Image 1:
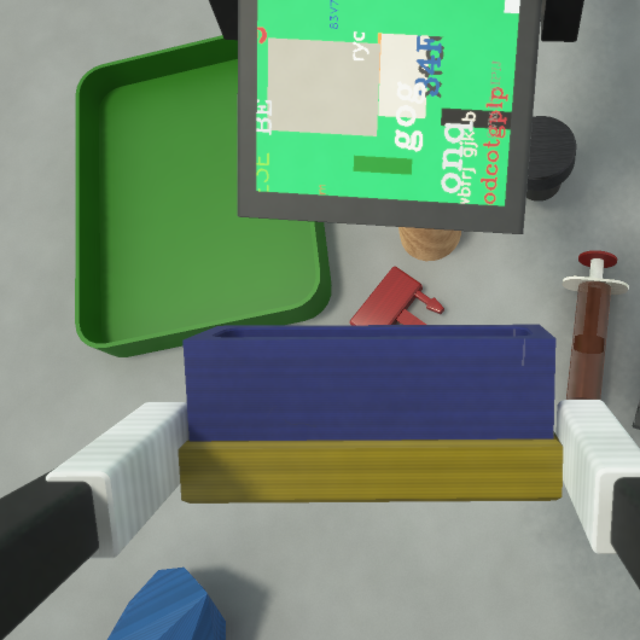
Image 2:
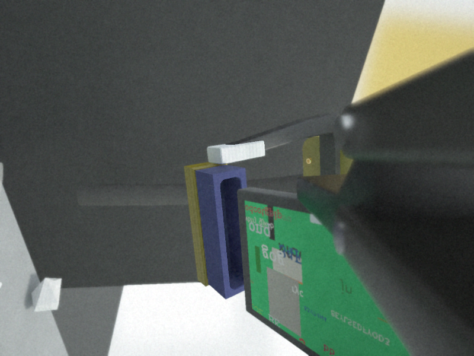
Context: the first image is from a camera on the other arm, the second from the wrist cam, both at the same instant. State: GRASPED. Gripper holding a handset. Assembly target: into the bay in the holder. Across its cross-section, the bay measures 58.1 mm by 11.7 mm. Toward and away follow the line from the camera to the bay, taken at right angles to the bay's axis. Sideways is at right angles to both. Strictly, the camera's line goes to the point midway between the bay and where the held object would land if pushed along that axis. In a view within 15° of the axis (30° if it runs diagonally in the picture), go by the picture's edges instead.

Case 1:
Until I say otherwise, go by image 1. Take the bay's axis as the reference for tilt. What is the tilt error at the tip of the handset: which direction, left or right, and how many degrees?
Left, 3°

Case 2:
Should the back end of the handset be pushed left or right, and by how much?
Left, 3°

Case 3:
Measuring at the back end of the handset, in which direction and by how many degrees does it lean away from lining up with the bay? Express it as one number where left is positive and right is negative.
-3°

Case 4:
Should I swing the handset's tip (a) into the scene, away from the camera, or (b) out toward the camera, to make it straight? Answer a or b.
b

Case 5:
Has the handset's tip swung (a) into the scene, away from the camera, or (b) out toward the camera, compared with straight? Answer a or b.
a

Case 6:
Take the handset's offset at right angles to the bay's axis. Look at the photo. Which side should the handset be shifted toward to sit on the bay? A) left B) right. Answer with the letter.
A

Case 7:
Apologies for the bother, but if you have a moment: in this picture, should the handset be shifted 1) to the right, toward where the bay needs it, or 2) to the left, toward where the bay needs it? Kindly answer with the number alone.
2

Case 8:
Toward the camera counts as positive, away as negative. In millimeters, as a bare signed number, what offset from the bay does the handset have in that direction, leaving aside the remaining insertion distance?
-6.2

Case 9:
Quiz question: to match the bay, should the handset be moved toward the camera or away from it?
Toward it
